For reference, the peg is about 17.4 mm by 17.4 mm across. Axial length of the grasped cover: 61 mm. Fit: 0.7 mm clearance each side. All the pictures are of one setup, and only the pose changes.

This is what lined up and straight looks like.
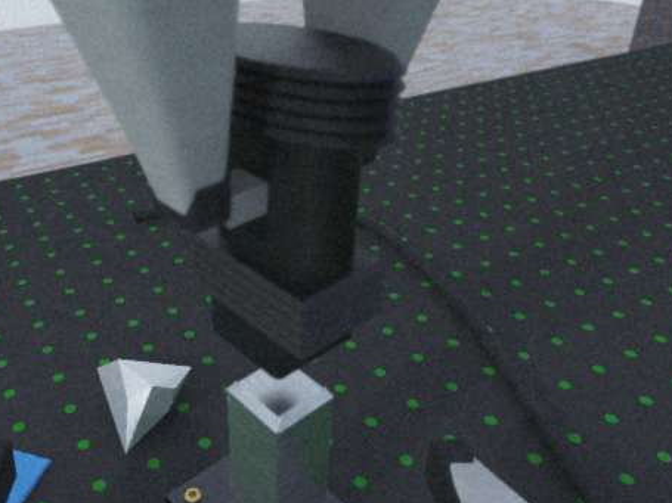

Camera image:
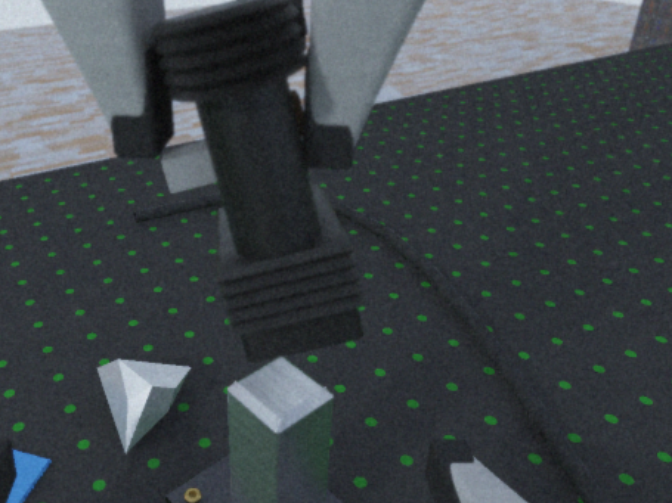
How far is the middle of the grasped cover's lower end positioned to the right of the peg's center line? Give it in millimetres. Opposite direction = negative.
3.6
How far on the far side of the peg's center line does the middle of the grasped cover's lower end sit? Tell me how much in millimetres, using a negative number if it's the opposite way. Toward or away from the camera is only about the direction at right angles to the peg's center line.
-6.8
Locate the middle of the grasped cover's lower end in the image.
(299, 322)
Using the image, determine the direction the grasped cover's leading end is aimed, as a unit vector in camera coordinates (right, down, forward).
[0.25, 0.91, 0.32]
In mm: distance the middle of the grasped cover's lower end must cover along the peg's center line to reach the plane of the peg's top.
23.1 mm

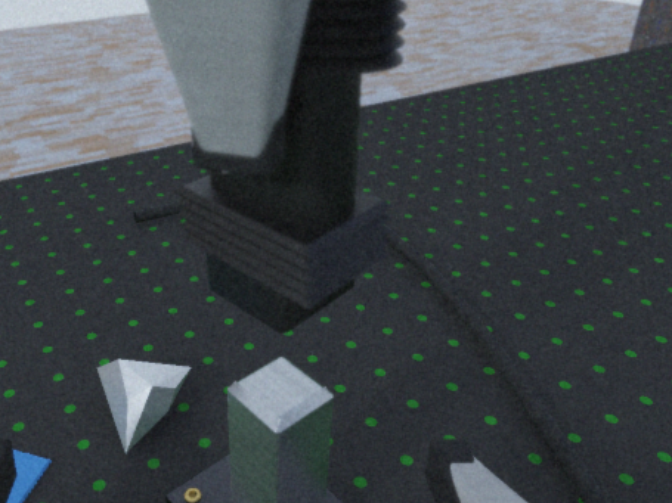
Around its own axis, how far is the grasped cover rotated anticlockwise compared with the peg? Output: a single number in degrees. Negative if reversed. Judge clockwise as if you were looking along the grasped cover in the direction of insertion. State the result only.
3.8
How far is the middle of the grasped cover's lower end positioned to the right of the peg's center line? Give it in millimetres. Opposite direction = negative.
-0.2
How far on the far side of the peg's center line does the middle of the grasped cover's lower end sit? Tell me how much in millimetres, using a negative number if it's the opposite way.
0.0
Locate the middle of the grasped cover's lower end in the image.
(281, 286)
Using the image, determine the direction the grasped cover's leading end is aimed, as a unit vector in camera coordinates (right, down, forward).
[0.06, 0.87, 0.49]
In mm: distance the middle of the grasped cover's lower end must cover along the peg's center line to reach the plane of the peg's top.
26.6 mm

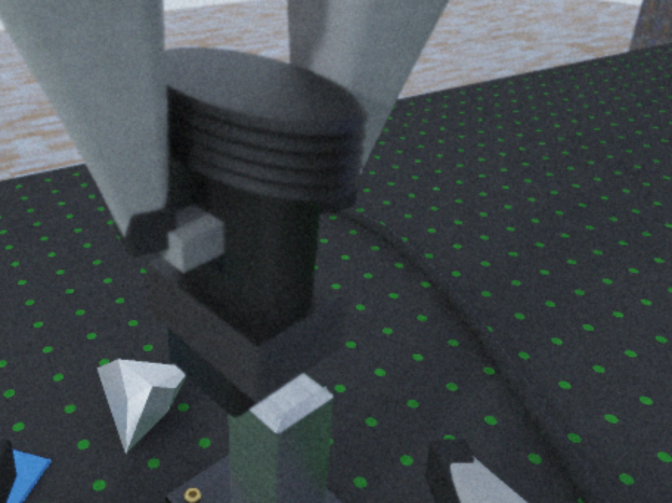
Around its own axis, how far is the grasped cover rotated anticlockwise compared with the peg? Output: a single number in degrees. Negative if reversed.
2.1
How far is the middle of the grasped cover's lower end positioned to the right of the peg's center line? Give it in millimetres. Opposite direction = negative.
-8.7
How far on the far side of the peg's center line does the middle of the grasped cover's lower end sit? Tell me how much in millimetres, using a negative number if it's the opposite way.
-5.7
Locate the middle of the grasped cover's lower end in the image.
(239, 362)
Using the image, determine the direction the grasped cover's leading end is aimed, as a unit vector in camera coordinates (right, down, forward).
[0.01, 0.86, 0.51]
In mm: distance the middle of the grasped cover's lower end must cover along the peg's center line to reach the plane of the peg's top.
11.5 mm

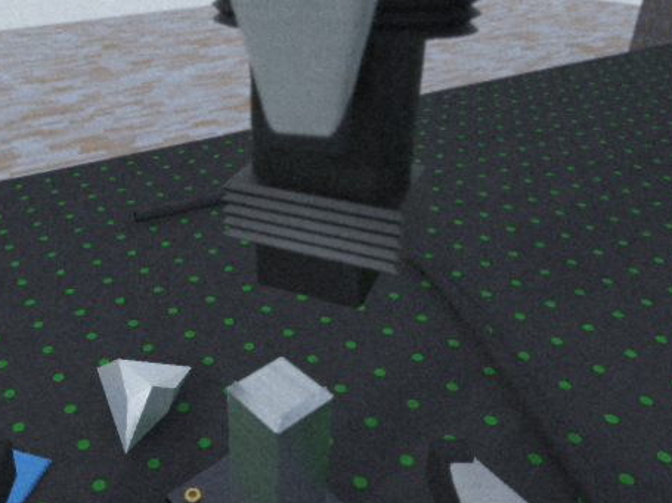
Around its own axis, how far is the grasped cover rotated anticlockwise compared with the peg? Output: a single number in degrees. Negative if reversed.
24.2
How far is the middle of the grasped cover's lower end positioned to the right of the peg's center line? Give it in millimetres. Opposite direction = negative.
8.4
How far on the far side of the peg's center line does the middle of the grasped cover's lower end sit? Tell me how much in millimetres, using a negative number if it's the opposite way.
4.3
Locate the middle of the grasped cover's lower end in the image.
(323, 269)
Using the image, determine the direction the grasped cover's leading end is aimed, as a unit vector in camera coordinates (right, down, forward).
[0.04, 0.88, 0.47]
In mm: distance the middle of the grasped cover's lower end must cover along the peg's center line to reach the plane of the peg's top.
28.7 mm

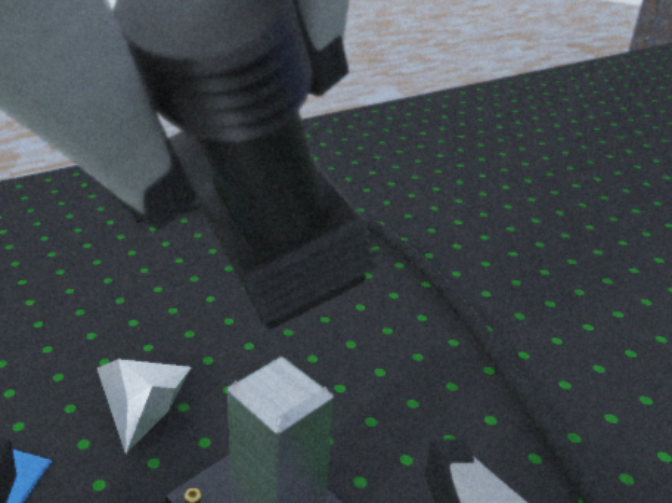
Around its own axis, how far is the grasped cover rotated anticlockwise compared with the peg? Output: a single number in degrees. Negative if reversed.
-21.1
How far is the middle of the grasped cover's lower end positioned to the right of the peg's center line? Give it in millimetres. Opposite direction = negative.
2.7
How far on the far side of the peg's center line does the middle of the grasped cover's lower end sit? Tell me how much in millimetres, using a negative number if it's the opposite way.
1.6
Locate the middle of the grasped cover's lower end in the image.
(295, 270)
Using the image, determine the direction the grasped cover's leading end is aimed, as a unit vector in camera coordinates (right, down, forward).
[0.32, 0.70, 0.64]
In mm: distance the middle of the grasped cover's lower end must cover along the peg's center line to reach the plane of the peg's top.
29.6 mm

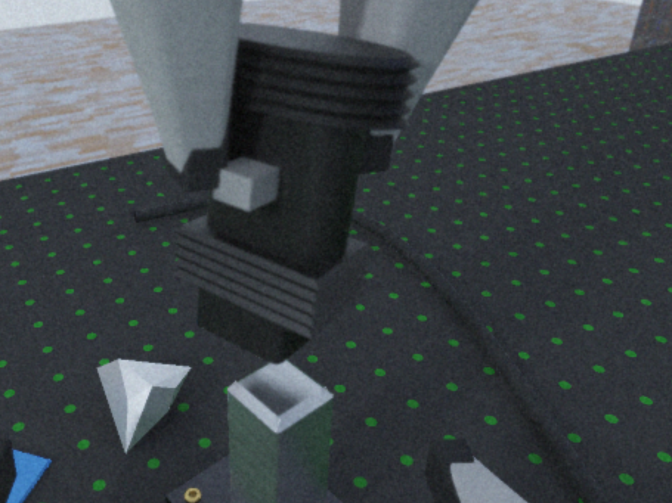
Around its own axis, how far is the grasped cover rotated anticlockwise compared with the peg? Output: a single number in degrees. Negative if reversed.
14.1
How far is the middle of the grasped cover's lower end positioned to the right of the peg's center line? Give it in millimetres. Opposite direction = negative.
-3.8
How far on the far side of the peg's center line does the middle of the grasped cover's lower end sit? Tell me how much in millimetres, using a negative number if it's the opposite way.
3.7
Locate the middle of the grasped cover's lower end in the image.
(263, 323)
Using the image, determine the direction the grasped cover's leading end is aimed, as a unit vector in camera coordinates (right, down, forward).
[-0.07, 0.91, 0.40]
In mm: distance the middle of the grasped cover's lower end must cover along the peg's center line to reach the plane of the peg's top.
14.2 mm

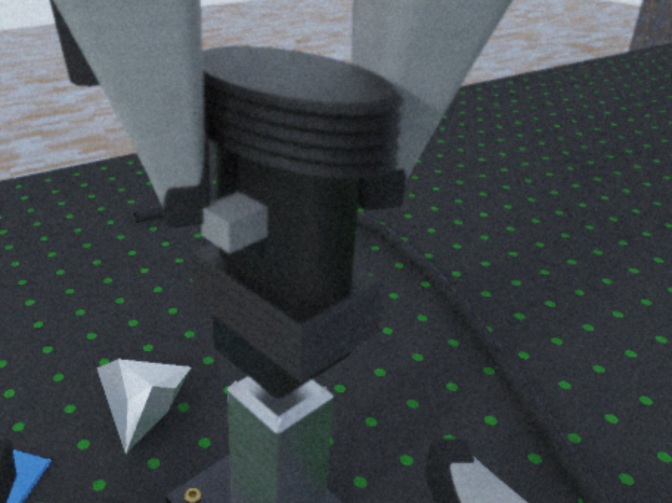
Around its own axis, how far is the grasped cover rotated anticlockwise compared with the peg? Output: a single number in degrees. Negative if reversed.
0.0
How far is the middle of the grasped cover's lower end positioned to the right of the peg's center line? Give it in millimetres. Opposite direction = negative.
0.1
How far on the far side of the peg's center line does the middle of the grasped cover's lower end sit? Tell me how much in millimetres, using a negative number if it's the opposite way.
-0.4
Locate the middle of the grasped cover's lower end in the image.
(281, 349)
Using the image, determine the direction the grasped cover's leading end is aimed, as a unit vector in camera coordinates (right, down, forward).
[0.03, 0.88, 0.48]
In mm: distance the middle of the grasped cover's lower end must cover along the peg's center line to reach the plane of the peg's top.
10.5 mm
